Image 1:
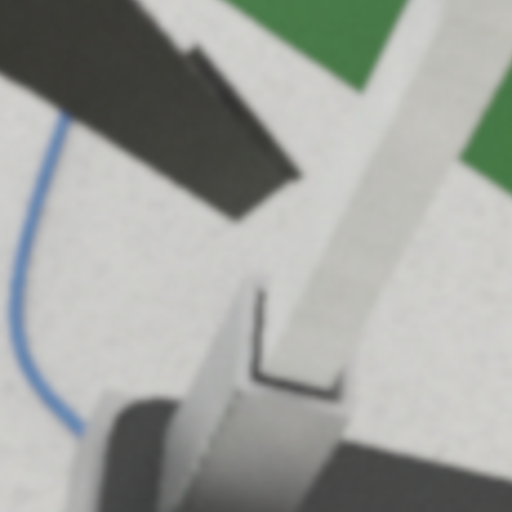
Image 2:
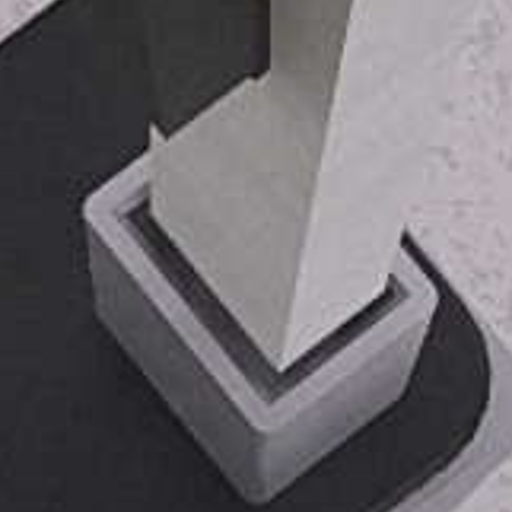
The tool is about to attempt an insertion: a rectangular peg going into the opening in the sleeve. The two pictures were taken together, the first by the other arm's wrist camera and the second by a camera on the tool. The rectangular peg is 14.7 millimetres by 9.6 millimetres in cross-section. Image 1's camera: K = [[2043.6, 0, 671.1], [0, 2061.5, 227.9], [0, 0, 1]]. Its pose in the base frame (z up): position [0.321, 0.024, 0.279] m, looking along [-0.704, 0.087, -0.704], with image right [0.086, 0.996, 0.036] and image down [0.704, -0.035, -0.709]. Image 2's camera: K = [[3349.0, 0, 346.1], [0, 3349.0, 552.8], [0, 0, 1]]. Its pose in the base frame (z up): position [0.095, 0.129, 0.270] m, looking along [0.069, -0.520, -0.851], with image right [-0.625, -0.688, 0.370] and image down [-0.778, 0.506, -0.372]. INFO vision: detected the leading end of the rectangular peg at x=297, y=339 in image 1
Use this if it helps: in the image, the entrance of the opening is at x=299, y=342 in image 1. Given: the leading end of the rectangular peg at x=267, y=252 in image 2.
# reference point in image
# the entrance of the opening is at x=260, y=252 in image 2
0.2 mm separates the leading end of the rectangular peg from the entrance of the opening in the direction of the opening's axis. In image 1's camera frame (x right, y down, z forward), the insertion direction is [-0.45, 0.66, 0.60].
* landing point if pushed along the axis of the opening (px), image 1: x=297, y=340
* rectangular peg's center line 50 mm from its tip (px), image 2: x=295, y=62
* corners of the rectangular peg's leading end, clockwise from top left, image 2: x=150, y=213, x=255, y=133, x=383, y=291, x=278, y=372
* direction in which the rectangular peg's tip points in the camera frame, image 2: [-0.06, 0.13, 0.99]
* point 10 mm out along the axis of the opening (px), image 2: x=264, y=221
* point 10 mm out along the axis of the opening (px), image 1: x=325, y=294
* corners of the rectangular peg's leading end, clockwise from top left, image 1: x=266, y=290, x=333, y=308, x=329, y=389, x=260, y=372
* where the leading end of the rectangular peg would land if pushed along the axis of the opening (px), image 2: x=266, y=253

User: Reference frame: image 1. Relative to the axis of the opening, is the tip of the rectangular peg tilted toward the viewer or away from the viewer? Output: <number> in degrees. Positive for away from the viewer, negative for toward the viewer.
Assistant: -0.1

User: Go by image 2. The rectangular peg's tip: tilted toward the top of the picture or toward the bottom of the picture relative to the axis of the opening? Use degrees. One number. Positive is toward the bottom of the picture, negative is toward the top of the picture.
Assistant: 0.1
